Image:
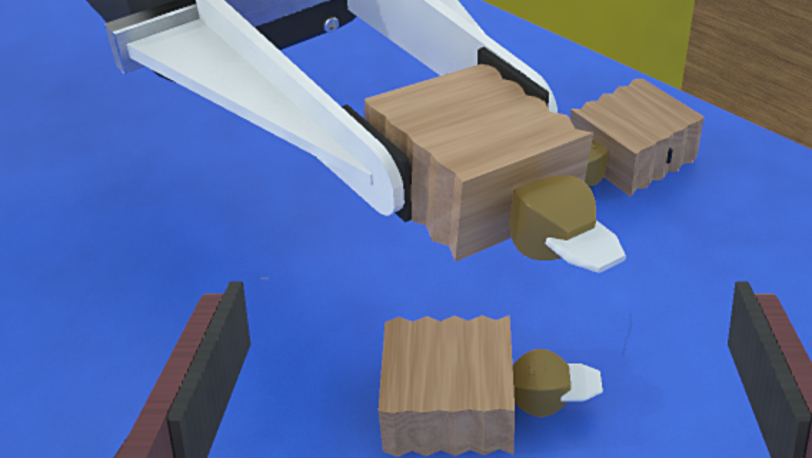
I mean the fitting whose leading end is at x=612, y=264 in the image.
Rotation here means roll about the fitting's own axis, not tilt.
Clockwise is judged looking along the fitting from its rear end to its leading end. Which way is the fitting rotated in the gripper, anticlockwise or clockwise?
anticlockwise
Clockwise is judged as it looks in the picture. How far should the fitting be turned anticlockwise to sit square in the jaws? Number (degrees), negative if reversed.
7
